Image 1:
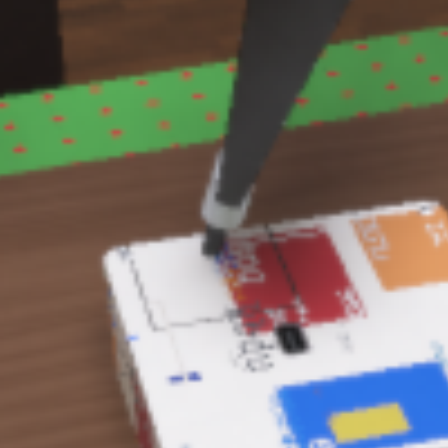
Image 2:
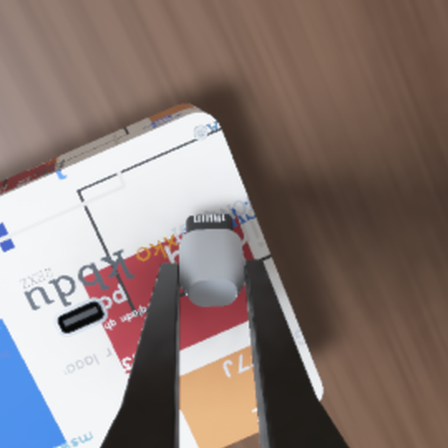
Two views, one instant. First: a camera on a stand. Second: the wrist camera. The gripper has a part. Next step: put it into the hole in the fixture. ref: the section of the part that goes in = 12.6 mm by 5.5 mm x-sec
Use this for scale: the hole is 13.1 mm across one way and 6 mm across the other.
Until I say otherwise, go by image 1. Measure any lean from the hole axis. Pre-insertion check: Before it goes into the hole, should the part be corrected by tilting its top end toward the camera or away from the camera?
Its top end should be tilted 10° away from the camera.
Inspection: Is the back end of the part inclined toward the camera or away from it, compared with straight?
The back end is inclined 10° toward the camera.
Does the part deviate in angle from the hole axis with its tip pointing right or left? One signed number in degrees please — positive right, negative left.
-16
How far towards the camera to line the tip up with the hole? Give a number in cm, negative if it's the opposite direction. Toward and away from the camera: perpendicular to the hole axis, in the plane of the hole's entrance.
4.06
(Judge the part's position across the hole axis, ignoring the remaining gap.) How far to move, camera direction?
40.6 mm toward the camera.
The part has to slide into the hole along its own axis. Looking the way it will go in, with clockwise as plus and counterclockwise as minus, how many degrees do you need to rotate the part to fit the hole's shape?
-19°
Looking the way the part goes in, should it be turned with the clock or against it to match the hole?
Against it
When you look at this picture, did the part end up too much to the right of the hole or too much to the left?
left
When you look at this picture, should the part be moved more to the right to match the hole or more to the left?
right
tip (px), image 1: (212,243)
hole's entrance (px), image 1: (291,338)
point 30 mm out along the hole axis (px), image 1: (287,239)
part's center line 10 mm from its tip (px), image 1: (221,215)
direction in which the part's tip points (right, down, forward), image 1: [-0.33, 0.74, 0.59]
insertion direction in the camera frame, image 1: [-0.03, 0.86, 0.51]
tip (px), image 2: (209,223)
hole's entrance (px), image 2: (80,317)
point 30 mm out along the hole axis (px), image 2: (80,356)
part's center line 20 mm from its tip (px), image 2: (211,262)
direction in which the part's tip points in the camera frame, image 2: [-0.02, -0.57, 0.82]
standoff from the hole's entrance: 0.50 cm
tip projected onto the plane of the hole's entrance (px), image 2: (206,219)
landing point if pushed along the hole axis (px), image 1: (213,258)
